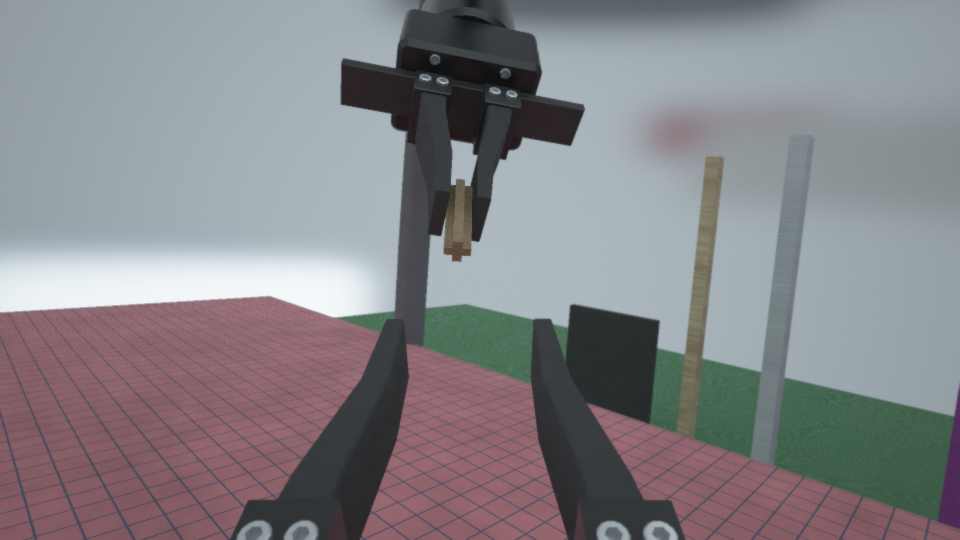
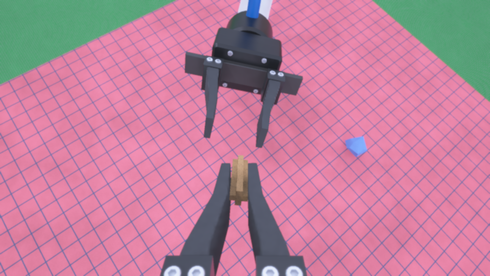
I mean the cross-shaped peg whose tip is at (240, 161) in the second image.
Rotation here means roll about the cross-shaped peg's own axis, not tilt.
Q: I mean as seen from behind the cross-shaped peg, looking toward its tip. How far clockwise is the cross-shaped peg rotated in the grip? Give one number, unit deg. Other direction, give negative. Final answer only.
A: 7
